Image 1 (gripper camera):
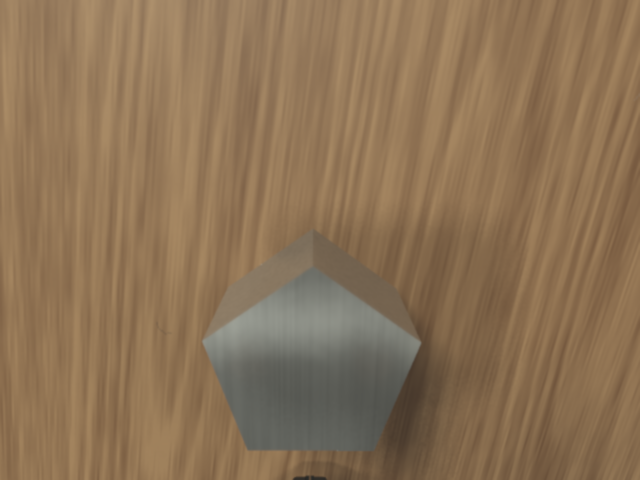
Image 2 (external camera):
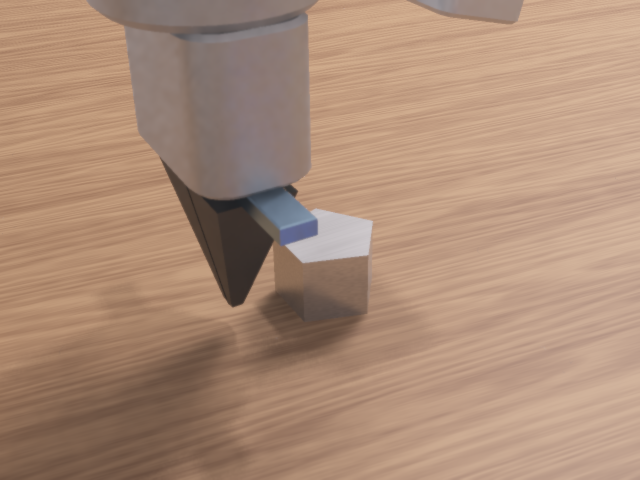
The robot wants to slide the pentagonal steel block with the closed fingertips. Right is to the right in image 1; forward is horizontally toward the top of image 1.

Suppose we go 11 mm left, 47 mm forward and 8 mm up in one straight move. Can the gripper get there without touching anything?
No
